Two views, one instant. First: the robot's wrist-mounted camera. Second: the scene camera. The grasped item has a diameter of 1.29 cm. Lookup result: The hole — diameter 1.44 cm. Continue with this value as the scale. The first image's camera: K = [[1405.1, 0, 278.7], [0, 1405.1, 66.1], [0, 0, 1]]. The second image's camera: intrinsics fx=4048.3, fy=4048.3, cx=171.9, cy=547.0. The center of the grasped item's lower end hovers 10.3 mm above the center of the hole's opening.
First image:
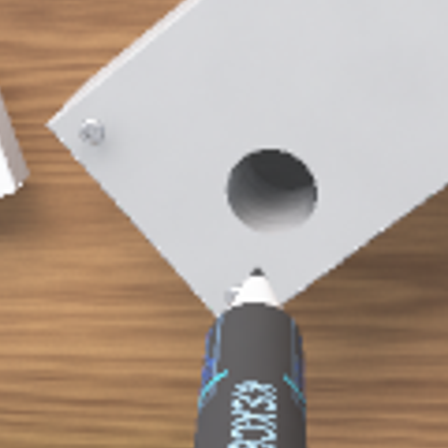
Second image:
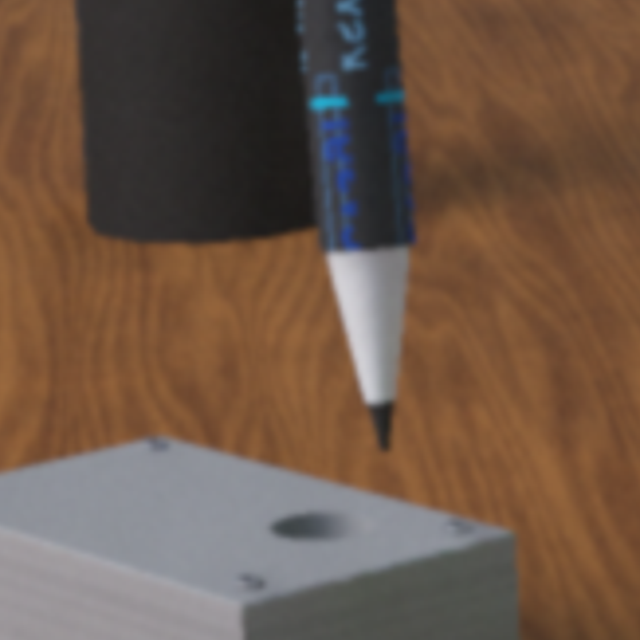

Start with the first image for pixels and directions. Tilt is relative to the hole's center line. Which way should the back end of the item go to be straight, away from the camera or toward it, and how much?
Away from the camera, 5 degrees.
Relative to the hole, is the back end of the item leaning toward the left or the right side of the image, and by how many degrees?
Toward the right side, 6 degrees
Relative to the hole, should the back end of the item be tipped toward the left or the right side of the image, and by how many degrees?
Toward the left side, 6 degrees
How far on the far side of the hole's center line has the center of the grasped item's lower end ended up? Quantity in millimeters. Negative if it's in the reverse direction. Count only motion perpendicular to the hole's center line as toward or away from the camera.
+8.6
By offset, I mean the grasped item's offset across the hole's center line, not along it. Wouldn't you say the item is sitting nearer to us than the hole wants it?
No
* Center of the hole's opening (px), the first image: (271,192)
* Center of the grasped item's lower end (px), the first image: (257,271)
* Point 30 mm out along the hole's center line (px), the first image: (240,270)
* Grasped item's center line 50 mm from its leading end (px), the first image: (251,429)
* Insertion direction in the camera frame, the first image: [0.14, -0.27, 0.95]
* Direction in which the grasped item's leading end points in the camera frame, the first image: [0.00, -0.23, 0.97]
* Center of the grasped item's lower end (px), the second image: (385,450)
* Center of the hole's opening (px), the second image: (322,526)
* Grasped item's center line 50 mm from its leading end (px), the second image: (353,76)
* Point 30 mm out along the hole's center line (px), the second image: (313,308)
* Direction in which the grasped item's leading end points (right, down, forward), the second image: [0.09, 0.99, 0.13]
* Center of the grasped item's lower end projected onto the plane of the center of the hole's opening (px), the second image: (387,525)
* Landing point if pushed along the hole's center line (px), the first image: (267,244)
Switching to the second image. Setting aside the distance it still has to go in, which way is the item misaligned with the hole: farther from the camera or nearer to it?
Nearer
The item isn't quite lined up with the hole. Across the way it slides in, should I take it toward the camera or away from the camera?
away
